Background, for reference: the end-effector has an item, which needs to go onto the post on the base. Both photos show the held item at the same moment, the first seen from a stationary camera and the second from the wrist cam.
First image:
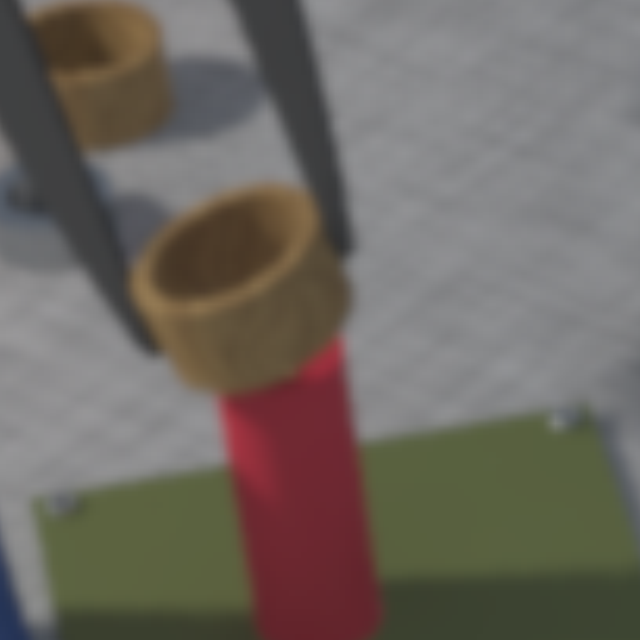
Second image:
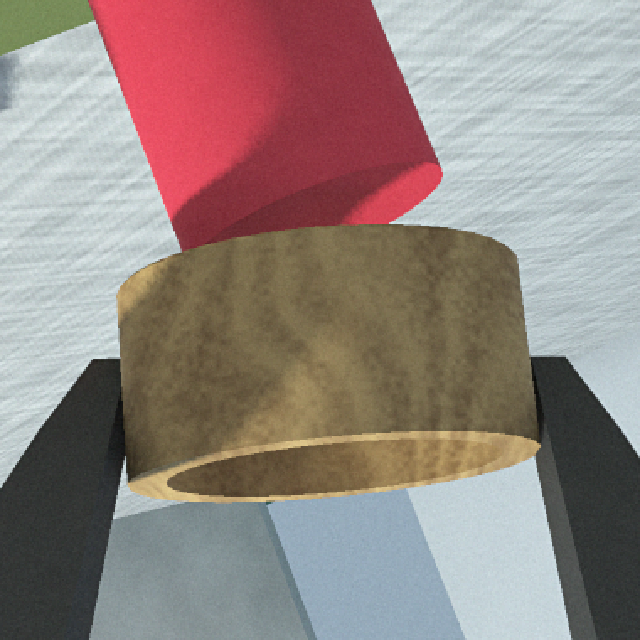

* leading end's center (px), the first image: [263, 328]
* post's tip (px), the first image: [277, 351]
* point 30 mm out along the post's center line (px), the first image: [251, 186]
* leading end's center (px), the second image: [318, 280]
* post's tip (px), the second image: [316, 222]
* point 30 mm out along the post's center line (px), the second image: [451, 560]
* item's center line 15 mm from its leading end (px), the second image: [334, 459]
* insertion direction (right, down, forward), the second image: [-0.36, -0.90, 0.24]
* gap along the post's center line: 4.7 mm
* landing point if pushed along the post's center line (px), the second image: [298, 230]
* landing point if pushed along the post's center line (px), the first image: [267, 353]
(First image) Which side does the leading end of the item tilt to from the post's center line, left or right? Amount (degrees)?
right, 16 deg
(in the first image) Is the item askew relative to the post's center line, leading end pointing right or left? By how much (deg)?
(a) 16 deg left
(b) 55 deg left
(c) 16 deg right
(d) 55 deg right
c
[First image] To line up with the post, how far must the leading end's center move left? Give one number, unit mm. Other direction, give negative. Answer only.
-1.7
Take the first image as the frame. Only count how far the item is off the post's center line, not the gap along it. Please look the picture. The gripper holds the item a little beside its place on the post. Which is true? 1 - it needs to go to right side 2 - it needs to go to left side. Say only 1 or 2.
1
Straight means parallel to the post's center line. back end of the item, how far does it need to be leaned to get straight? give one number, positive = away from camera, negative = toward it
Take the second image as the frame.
+2°
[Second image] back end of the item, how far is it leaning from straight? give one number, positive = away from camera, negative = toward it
-2°
